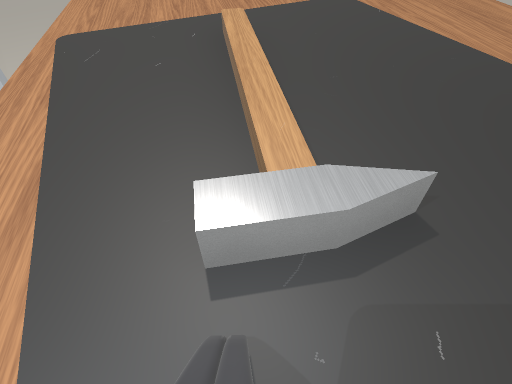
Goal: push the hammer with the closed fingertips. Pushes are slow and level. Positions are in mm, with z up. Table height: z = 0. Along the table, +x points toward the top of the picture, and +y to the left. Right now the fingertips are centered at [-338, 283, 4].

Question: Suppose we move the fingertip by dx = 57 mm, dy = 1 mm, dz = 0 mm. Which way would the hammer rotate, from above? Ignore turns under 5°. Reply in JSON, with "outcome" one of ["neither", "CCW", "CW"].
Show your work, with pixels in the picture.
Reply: The push goes from [227, 342] to [233, 209].
In the picture, it goes mostly up.
The center of mass is at [284, 179]. Projected to the push's height, it's at [283, 191].
The push's line passes left of the center of mass.
Pushing up, left of the center of mass, turns it clockwise.
Answer: {"outcome": "CW"}
